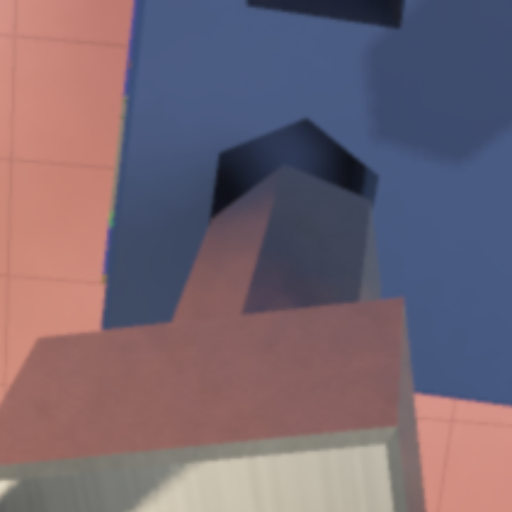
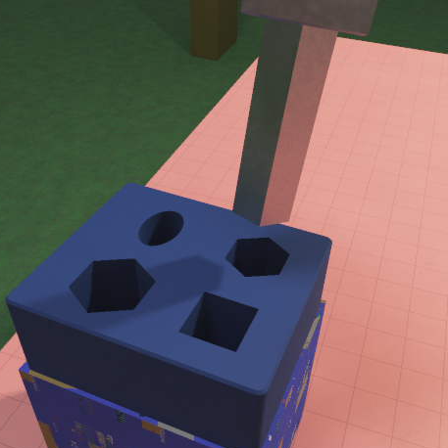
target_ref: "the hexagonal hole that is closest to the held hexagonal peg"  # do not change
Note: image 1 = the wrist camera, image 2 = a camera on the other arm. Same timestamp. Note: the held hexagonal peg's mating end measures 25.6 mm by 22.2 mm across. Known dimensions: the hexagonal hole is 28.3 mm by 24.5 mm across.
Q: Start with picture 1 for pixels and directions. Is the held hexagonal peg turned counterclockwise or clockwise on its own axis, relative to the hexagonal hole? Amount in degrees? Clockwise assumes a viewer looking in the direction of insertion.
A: 16.7° counterclockwise
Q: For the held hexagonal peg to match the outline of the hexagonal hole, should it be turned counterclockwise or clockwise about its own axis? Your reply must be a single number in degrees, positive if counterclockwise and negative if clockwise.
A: -16.7
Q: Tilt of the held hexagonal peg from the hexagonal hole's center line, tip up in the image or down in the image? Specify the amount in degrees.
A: 1.3° up
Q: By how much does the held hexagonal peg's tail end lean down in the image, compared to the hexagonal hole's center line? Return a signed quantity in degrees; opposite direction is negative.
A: 1.3
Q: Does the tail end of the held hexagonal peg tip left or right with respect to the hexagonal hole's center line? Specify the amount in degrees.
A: 5.8° left
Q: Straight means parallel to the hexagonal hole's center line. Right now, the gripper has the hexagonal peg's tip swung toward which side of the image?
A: Right
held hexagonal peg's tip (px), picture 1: [296, 255]
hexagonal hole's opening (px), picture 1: [291, 210]
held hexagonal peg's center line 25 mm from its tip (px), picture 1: [283, 315]
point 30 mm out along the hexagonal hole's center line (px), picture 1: [298, 267]
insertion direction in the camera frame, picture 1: [0.01, -0.46, 0.89]
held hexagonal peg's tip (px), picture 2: [261, 207]
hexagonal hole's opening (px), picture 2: [257, 256]
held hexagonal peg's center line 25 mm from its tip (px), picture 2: [273, 152]
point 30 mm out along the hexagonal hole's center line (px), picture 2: [262, 198]
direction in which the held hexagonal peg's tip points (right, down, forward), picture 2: [-0.15, 0.75, 0.65]
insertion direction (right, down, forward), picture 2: [-0.05, 0.76, 0.65]
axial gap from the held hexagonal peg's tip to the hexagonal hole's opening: 26.4 mm
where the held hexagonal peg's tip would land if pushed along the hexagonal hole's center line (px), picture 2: [257, 257]
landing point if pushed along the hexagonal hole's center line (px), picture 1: [291, 206]
